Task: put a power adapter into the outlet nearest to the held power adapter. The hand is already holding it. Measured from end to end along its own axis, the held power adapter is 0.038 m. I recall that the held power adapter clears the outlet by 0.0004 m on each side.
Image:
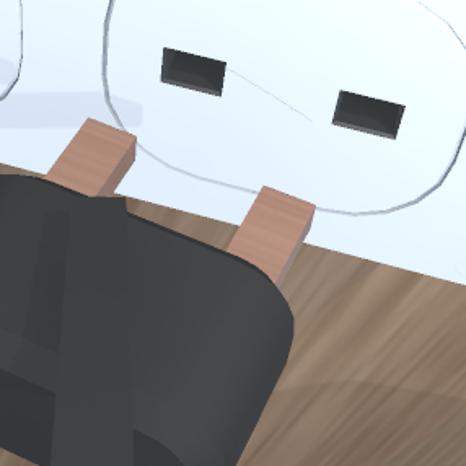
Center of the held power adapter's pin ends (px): [199, 169]
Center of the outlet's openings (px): [279, 93]
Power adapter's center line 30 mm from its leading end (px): [76, 365]
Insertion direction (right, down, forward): [0.29, -0.72, 0.63]
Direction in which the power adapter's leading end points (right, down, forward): [0.44, -0.70, 0.57]
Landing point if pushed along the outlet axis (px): [232, 82]
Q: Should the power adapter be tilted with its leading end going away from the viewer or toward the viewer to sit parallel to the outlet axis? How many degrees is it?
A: Away, 3 degrees
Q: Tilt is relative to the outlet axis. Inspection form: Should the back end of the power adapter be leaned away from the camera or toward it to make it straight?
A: The back end should be leaned 3° toward the camera.
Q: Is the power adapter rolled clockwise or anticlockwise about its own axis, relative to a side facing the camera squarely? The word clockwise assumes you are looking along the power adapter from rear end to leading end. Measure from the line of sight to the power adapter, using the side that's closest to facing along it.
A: Anticlockwise
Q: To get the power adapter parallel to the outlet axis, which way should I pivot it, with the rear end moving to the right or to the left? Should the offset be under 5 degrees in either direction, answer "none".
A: Right
